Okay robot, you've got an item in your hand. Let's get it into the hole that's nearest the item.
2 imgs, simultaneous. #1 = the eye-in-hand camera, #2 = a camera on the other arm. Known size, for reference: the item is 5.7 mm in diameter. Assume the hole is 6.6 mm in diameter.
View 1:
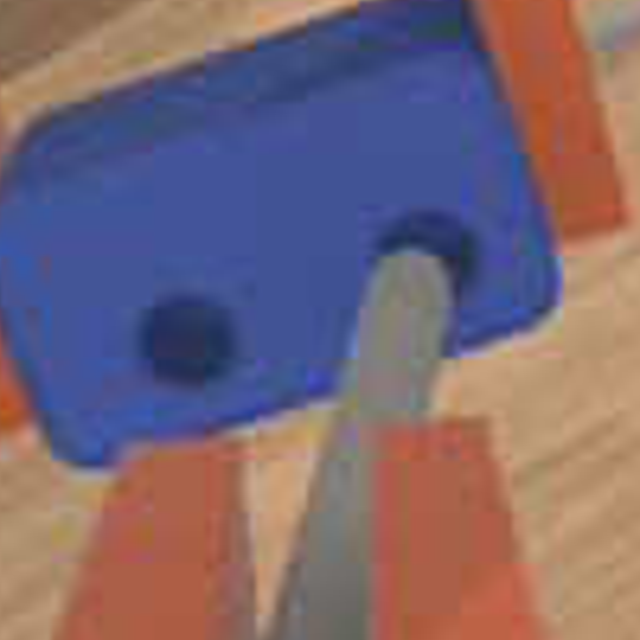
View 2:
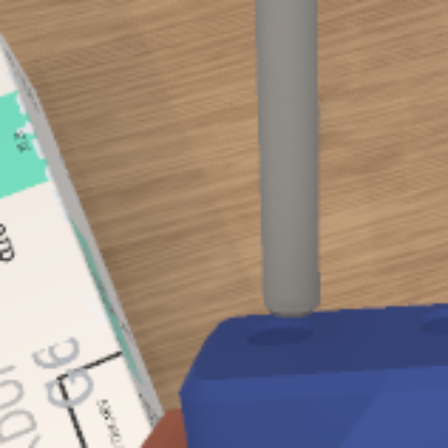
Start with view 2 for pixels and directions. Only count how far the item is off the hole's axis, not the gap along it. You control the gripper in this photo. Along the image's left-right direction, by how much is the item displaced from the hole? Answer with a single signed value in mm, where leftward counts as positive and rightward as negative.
-1.5 mm
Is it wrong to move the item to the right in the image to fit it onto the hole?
Yes
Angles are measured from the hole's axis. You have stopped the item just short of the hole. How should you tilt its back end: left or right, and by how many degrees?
Left, 5°
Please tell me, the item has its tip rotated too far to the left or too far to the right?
Too far to the left.
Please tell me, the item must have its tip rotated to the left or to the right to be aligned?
To the right.
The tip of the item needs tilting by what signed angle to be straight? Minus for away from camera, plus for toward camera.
+2°
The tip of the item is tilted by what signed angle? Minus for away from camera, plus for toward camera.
-2°
